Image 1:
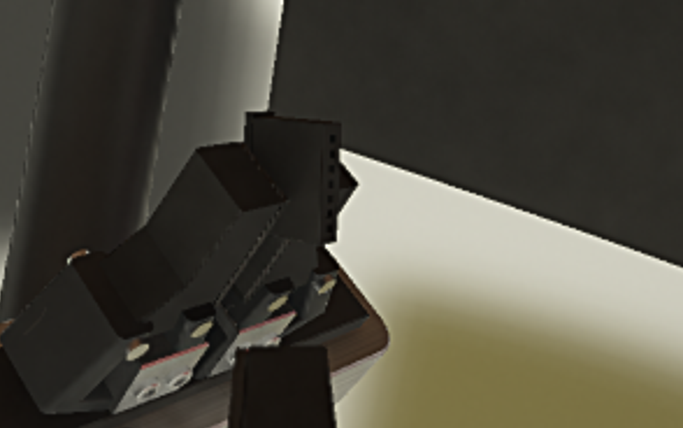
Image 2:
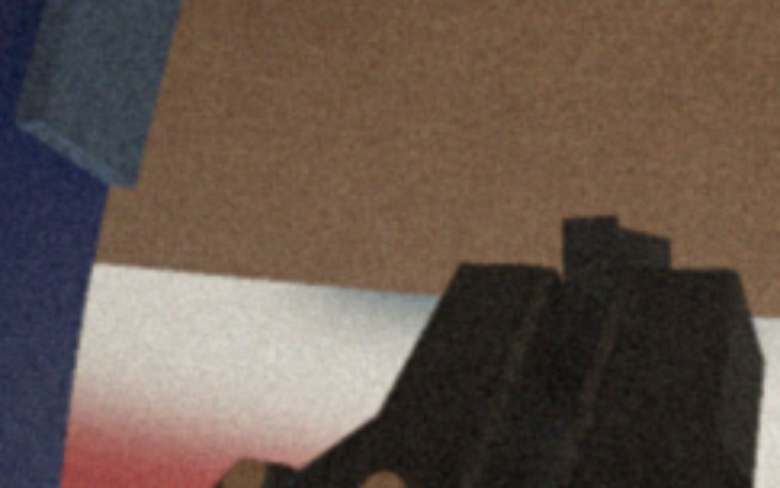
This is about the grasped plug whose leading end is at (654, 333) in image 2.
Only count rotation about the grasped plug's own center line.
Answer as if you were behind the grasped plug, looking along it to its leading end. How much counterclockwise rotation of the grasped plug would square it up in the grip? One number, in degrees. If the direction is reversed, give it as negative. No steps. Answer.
-4

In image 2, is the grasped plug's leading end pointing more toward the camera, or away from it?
Away
